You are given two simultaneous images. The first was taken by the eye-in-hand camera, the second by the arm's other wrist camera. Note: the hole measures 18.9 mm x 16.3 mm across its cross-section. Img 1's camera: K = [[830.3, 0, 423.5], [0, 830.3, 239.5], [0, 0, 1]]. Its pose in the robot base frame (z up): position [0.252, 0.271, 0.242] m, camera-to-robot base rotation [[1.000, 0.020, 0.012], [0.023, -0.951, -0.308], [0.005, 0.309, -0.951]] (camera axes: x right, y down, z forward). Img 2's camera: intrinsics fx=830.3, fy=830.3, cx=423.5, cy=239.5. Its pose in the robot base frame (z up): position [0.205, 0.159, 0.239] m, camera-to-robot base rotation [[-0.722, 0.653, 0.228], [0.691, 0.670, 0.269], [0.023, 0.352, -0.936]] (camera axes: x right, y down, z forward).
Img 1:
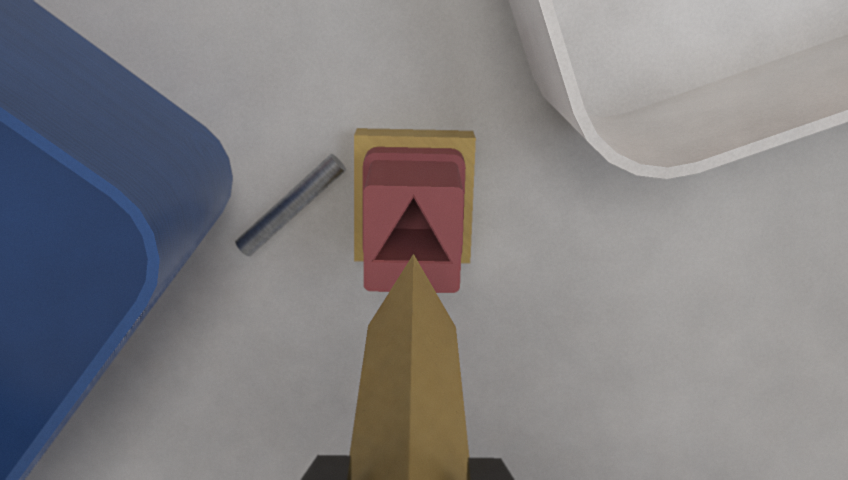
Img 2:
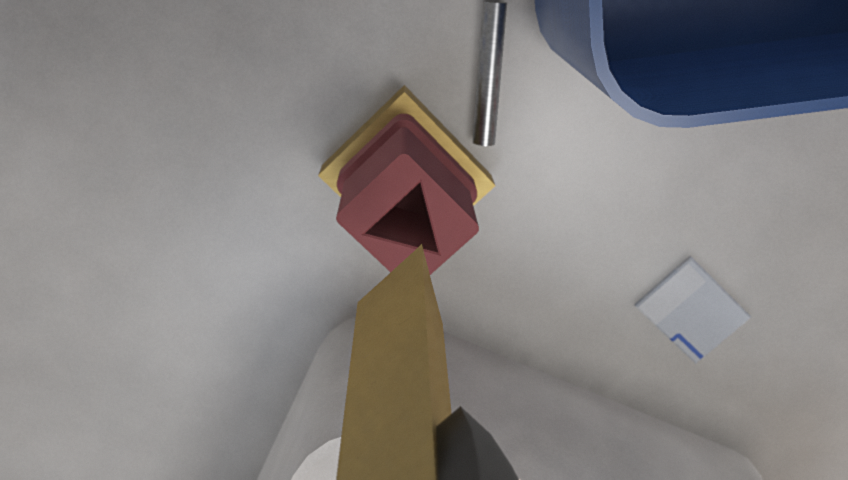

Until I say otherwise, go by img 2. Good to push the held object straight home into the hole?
Yes. It's lined up and straight, so slide it straight in.
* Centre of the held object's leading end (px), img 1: (412, 302)
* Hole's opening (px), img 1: (412, 240)
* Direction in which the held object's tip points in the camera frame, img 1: [-0.01, -0.31, 0.95]
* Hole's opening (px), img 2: (407, 223)
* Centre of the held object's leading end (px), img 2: (407, 290)
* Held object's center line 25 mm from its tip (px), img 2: (408, 350)
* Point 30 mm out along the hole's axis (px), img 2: (408, 271)
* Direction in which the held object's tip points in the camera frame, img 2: [-0.02, -0.35, 0.94]
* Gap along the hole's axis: 39.7 mm
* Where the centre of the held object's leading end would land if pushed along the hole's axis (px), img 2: (406, 224)
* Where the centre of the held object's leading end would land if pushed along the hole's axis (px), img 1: (413, 241)
